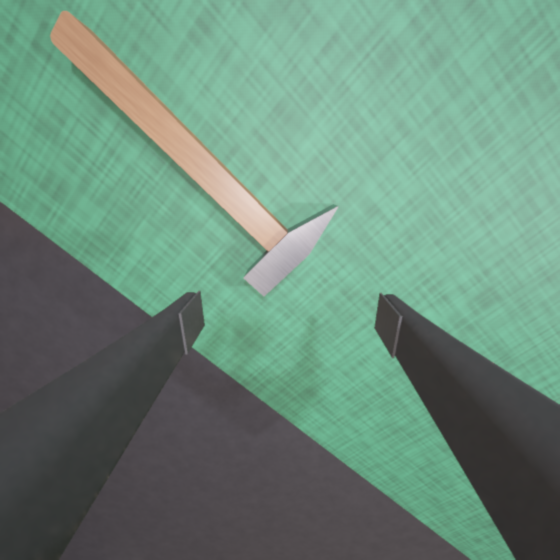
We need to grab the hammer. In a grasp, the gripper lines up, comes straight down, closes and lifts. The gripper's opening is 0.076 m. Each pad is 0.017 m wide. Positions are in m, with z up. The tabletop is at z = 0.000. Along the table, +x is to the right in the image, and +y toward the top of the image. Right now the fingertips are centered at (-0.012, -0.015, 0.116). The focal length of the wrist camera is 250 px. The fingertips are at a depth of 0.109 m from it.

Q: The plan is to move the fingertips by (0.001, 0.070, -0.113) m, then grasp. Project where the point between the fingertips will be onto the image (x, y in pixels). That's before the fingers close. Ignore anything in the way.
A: (291, 158)

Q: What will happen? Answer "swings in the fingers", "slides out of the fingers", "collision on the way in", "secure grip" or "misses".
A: misses
